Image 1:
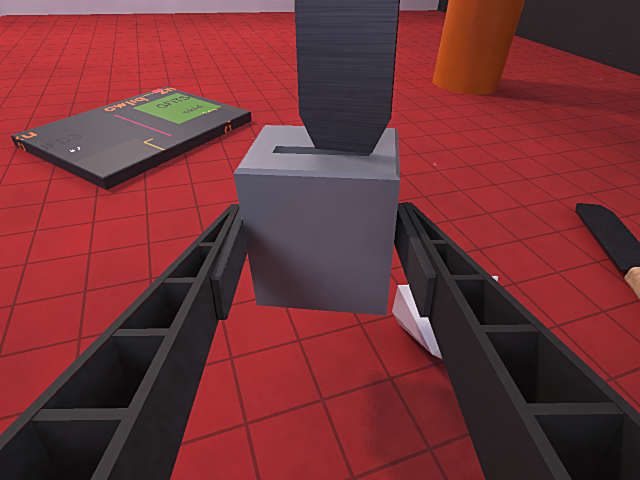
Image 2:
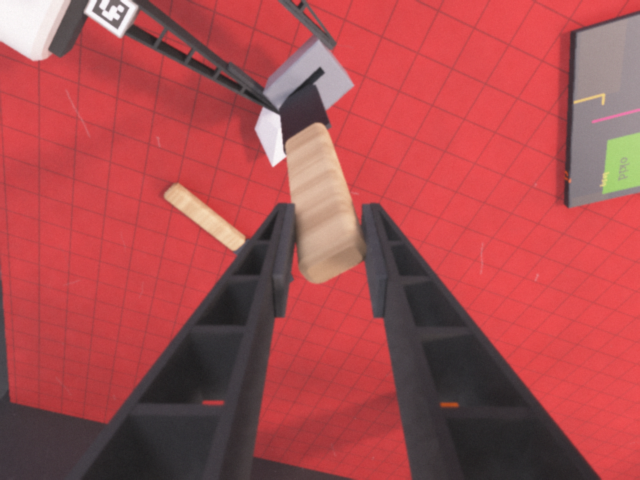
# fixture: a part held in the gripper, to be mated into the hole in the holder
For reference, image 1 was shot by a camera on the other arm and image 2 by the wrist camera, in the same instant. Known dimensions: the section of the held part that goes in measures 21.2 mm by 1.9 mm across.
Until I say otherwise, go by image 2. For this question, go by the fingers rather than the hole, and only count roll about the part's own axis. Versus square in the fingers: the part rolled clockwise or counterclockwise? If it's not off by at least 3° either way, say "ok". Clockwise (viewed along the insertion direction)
counterclockwise
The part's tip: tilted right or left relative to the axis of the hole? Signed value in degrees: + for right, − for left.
-4
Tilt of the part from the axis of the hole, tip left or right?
left
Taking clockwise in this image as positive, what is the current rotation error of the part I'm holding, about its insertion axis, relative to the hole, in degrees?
+9°
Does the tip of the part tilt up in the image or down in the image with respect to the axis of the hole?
up
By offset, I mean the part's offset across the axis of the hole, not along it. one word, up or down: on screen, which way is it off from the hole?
down
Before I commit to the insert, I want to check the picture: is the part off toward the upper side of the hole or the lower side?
It's off toward the lower side in the picture.
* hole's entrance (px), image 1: (321, 150)
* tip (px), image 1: (343, 150)
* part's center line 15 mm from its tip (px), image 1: (344, 84)
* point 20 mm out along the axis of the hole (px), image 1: (318, 62)
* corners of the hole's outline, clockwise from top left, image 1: (275, 146), (370, 148), (369, 156), (272, 152)
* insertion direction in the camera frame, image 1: [0.03, 0.80, 0.60]
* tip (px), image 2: (296, 93)
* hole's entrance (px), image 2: (305, 85)
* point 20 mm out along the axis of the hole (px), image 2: (305, 94)
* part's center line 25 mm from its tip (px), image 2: (300, 109)
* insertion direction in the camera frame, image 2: [-0.04, -0.52, 0.85]
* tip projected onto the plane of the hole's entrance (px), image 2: (296, 93)
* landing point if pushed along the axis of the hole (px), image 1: (343, 151)
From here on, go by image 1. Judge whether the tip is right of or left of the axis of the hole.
right
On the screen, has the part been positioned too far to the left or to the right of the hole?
It has been positioned too far to the right.
